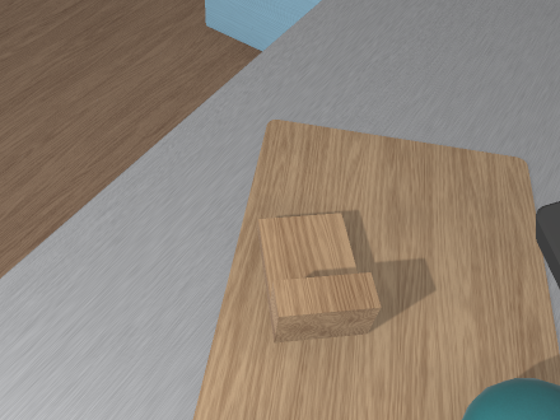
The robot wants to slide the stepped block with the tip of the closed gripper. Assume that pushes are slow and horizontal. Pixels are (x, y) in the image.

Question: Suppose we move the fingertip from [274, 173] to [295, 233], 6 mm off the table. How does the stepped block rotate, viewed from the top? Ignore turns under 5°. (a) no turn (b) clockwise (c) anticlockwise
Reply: a
